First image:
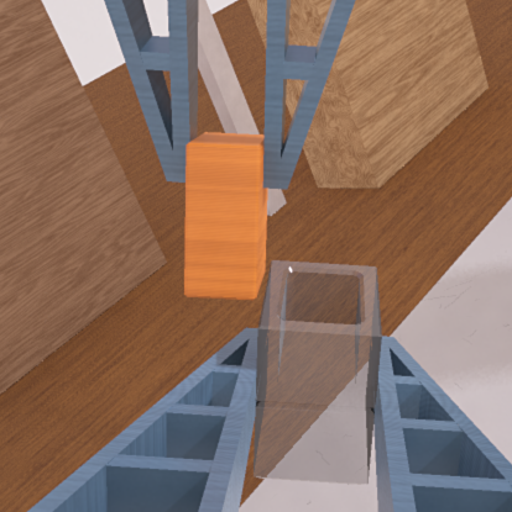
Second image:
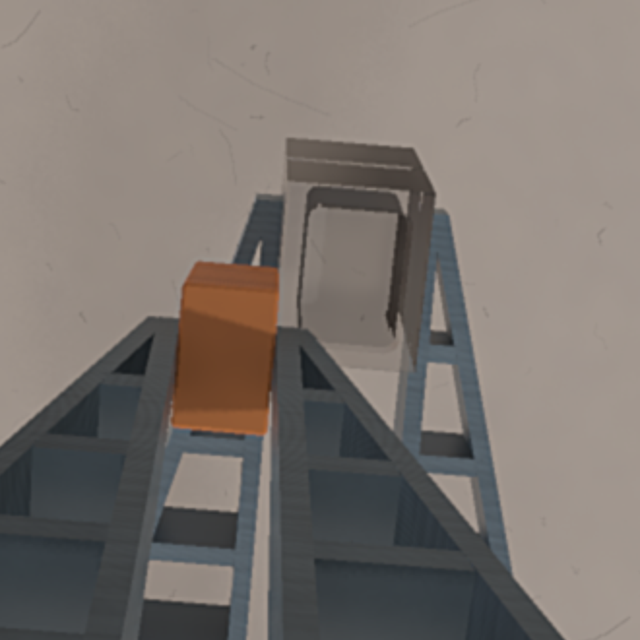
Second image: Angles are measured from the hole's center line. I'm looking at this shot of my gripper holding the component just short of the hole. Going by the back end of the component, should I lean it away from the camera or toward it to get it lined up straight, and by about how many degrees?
Away from the camera, 11°
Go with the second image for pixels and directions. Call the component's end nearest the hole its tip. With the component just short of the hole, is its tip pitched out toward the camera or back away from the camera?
Back away from the camera
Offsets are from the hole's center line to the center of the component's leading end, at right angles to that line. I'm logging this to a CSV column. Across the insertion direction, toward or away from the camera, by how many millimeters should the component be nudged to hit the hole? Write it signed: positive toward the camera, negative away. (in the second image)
5.1
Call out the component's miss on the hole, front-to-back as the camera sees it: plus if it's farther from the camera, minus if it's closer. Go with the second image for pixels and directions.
+5.1 mm
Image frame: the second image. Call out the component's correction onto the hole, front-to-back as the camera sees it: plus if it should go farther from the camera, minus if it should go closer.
-5.1 mm
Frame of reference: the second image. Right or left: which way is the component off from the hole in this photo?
It's off to the left.
